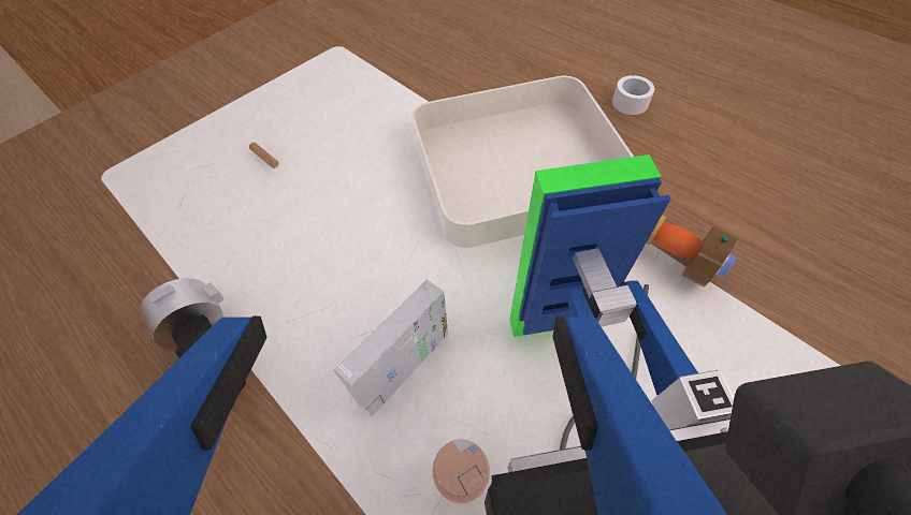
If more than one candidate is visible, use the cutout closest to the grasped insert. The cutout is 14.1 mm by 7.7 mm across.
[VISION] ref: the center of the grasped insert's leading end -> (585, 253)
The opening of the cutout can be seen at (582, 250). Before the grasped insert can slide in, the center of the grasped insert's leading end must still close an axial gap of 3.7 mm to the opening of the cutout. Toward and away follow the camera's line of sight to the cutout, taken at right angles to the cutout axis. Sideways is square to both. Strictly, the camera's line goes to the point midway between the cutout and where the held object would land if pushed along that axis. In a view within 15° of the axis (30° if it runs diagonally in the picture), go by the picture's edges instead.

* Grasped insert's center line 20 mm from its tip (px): (600, 287)
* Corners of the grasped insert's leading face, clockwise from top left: (575, 252), (598, 247), (595, 254), (572, 259)
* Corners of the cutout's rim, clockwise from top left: (570, 247), (597, 243), (593, 252), (567, 256)
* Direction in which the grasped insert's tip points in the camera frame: [-0.21, -0.81, 0.54]
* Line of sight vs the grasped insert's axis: 62 degrees
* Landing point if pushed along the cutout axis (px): (583, 247)

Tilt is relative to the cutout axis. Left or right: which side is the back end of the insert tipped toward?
Right

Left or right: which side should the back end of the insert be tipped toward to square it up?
Left

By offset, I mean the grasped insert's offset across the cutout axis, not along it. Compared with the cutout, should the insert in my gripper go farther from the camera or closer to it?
It should go farther from the camera.

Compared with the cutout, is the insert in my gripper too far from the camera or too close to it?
It's too close to the camera.

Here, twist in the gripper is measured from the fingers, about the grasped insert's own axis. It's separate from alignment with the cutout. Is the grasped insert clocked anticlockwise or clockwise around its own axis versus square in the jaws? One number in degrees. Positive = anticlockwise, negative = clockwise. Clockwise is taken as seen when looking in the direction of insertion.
0

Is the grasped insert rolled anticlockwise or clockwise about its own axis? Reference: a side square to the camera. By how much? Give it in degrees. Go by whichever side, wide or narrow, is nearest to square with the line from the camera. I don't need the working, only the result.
24 degrees clockwise
